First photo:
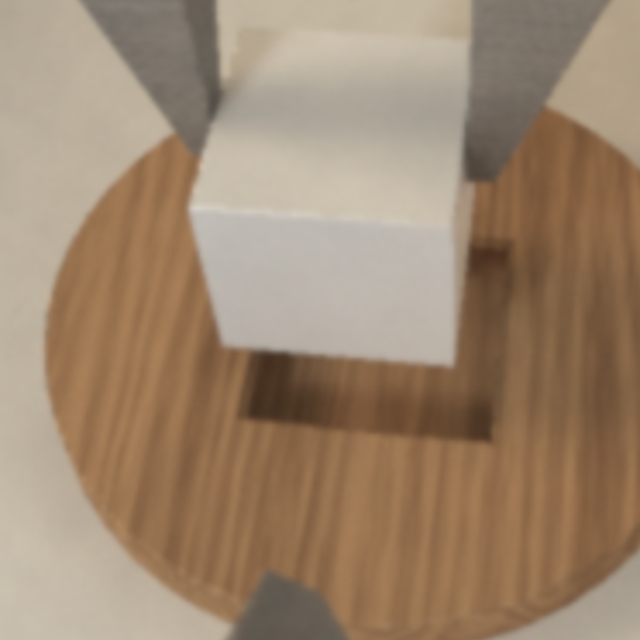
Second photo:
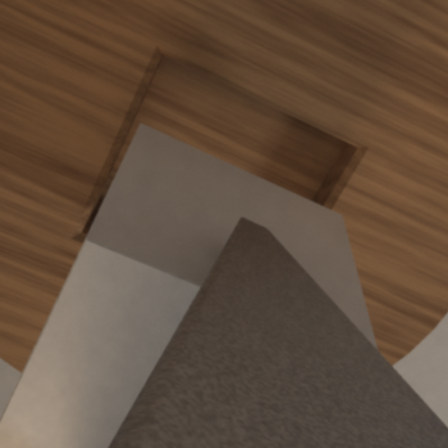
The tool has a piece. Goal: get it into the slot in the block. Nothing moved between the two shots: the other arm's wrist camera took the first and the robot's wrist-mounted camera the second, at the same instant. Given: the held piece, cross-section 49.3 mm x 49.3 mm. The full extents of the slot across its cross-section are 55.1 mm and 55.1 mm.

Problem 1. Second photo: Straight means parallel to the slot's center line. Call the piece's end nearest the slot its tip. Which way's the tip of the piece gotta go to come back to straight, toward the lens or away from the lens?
Away

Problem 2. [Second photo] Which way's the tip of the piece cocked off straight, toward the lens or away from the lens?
Toward

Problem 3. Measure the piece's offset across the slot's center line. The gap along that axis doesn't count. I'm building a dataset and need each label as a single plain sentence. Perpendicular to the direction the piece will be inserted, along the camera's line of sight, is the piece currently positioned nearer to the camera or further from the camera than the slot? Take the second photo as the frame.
It is positioned further from the camera.

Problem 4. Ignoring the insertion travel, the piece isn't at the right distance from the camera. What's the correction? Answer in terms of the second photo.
Bring it closer to the camera.

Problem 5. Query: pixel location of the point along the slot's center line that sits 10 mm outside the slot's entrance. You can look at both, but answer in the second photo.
(213,211)

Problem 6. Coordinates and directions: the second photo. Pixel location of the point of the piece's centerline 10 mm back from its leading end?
(193,280)

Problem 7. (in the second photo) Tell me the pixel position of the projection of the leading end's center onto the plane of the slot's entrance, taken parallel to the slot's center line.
(205,212)

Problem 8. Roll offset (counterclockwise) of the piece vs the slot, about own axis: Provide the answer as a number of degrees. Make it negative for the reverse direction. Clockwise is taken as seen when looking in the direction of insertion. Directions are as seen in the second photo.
-1

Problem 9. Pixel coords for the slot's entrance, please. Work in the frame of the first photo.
(382,325)

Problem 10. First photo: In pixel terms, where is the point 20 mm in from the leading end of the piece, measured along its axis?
(348,205)

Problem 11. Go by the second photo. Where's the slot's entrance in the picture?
(216,193)

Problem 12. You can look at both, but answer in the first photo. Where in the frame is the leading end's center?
(353,263)

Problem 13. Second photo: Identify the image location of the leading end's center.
(197,255)

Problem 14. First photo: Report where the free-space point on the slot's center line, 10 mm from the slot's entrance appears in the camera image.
(382,299)

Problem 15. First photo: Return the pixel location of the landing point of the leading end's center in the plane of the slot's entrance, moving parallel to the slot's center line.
(356,322)

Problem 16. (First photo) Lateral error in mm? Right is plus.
-6 mm
